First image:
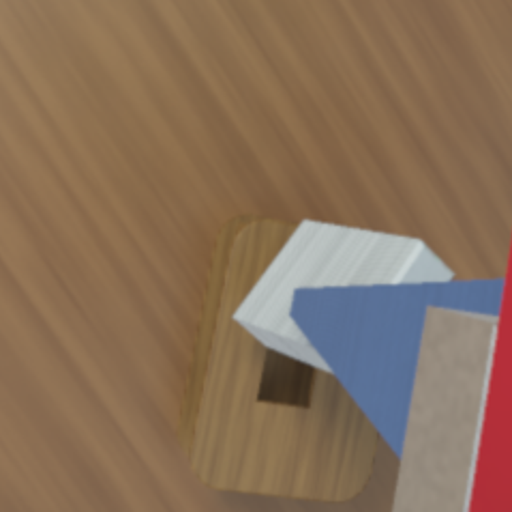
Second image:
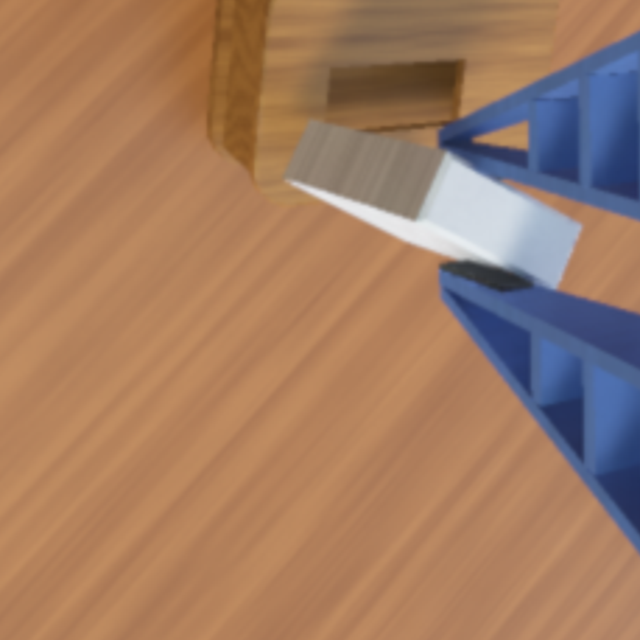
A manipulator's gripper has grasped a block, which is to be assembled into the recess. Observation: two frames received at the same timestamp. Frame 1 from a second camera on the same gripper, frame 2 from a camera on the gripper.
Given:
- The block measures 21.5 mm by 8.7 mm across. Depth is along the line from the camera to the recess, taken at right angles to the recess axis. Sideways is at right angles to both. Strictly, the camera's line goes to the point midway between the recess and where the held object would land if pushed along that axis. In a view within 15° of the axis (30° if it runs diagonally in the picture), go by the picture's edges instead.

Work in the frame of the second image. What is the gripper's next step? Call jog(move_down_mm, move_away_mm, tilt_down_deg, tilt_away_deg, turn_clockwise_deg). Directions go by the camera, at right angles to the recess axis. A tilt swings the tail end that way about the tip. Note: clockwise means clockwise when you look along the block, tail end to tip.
jog(-13.0, 5.4, 11, 9, -29)

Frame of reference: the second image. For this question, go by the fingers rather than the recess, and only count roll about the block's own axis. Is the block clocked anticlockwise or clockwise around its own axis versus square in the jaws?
Clockwise
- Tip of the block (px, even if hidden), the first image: x=283, y=281
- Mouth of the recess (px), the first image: x=295, y=343
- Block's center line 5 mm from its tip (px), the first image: x=296, y=285
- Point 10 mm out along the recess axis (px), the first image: x=308, y=352
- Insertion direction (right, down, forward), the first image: [-0.29, 0.05, 0.95]
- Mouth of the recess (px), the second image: x=396, y=97
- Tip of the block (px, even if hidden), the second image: x=355, y=180
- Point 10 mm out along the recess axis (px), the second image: x=430, y=119
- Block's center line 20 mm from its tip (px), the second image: x=426, y=201
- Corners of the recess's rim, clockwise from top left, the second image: x=329, y=67, x=466, y=59, x=458, y=125, x=322, y=138
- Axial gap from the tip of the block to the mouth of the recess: 11 mm
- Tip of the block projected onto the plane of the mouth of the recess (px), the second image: x=320, y=152
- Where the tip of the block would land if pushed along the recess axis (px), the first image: x=269, y=274

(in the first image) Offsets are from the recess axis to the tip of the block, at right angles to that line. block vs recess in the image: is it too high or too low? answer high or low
high

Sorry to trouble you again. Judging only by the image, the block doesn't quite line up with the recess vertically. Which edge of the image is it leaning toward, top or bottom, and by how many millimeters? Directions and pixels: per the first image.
Top, 8 mm

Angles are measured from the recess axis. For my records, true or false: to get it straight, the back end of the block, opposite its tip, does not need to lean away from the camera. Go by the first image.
True

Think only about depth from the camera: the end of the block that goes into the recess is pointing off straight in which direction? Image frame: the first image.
Toward the camera
